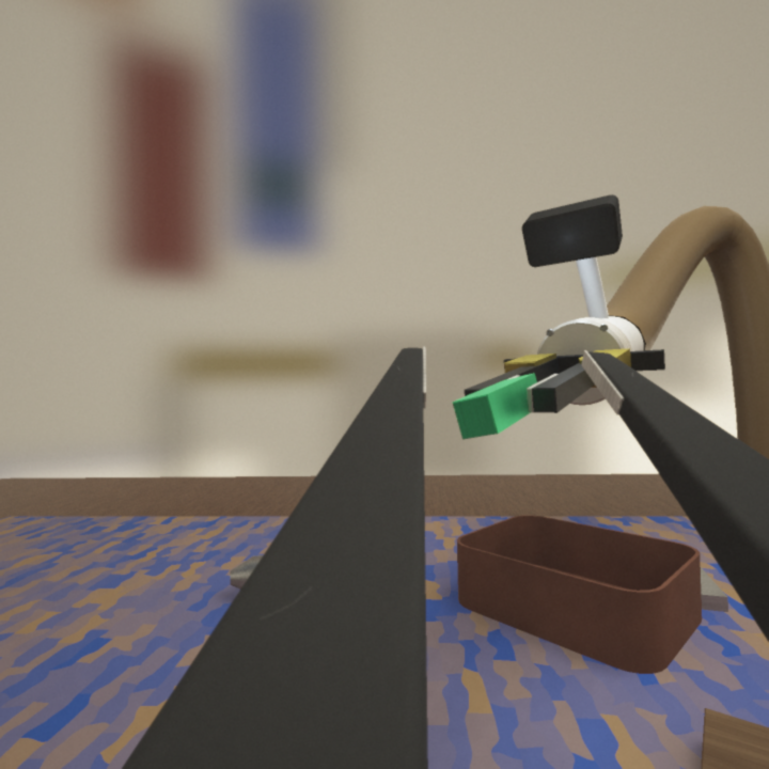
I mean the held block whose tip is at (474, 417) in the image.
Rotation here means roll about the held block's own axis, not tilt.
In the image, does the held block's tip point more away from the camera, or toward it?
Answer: Toward

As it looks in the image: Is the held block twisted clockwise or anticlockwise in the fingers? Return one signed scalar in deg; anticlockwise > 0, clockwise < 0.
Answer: 11
